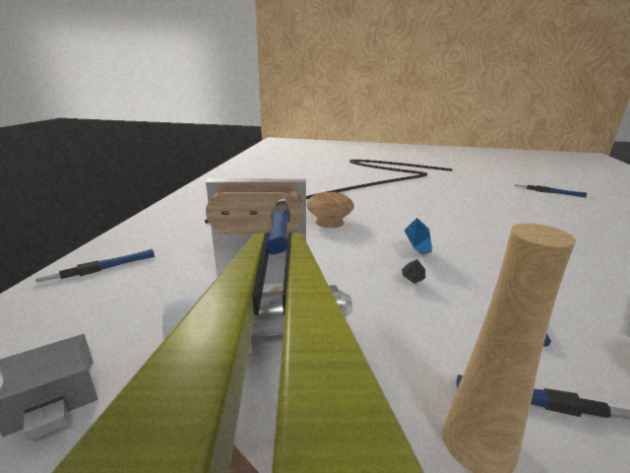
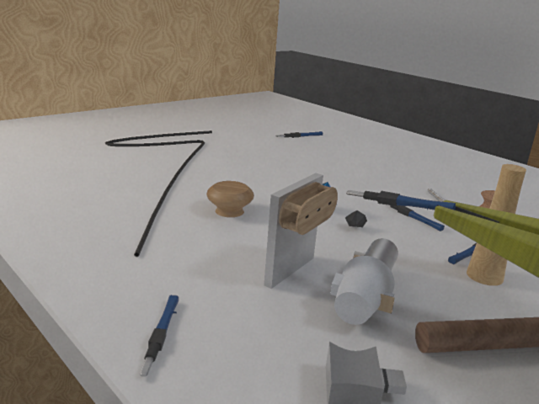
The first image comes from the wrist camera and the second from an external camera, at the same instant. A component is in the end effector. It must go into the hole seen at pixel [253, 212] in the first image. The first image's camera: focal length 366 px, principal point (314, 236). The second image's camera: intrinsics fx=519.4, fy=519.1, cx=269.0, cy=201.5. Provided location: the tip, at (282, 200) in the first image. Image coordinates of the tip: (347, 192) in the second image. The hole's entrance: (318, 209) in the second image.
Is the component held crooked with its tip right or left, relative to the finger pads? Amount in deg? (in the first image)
Left, 2 degrees
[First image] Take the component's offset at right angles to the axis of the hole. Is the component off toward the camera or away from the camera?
toward the camera
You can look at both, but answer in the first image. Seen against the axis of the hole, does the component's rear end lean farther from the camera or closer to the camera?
Closer
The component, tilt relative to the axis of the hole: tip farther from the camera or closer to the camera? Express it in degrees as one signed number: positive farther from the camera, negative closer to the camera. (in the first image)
8
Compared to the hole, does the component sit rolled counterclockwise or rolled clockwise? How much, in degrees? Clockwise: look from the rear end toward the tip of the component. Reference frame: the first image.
Hard to tell from this view: probably between 5 degrees clockwise and 30 degrees counterclockwise. I'd look again from closer, or from another side.
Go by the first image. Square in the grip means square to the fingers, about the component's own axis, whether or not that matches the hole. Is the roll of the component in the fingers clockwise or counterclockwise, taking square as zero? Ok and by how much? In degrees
Unclear from this view: probably between 12 degrees clockwise and 22 degrees counterclockwise. I'd look again from closer, or from another side.
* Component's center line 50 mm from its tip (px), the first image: (279, 228)
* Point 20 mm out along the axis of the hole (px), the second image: (345, 218)
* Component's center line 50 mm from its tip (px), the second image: (420, 203)
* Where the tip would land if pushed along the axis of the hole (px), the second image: (332, 187)
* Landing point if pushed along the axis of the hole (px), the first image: (283, 193)
